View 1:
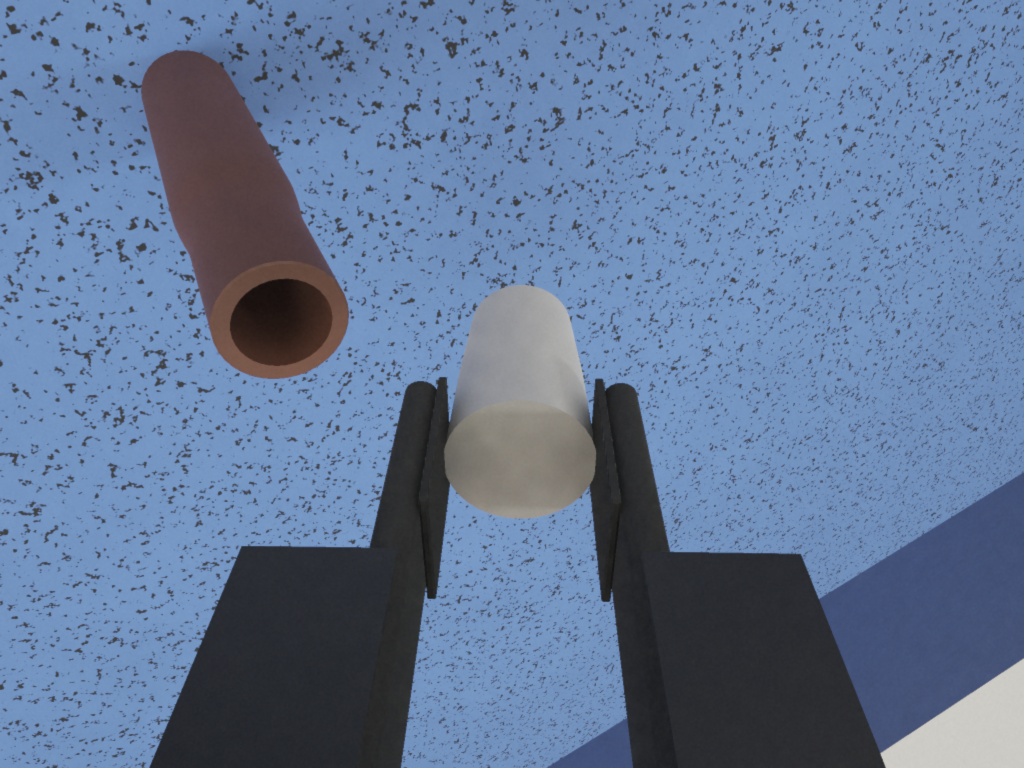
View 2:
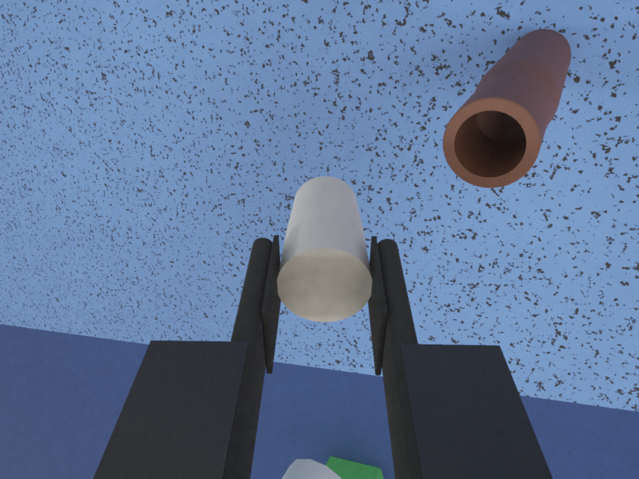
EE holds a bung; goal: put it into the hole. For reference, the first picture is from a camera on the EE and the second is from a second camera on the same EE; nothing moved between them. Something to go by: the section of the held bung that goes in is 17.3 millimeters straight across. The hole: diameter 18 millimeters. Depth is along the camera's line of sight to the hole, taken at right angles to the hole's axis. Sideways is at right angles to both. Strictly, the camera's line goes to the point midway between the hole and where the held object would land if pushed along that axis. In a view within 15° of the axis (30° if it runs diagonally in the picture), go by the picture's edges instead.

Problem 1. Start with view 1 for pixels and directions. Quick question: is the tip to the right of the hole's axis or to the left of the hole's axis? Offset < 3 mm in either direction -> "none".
right
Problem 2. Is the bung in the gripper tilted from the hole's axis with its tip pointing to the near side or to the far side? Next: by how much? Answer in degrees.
far side, 13 degrees
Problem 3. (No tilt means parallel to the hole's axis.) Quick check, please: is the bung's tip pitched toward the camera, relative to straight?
No
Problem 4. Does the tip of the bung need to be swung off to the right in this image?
No.
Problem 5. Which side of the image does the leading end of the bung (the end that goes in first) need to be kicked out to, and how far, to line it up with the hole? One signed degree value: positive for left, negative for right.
22°
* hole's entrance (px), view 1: [282, 323]
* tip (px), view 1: [521, 329]
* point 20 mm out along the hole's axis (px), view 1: [308, 386]
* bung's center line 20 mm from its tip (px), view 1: [520, 405]
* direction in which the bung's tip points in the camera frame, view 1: [0.02, -0.57, 0.82]
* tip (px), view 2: [325, 204]
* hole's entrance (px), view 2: [489, 145]
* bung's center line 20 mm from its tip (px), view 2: [324, 251]
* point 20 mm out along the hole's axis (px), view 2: [473, 170]
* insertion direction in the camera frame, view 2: [0.45, -0.45, 0.77]
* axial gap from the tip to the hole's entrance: 32.9 mm
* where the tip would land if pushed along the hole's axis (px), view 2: [373, 160]
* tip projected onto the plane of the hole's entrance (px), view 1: [444, 239]
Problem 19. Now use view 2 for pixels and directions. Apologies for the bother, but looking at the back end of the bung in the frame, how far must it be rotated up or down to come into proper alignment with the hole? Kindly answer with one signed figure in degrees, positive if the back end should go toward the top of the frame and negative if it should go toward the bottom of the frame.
+4°
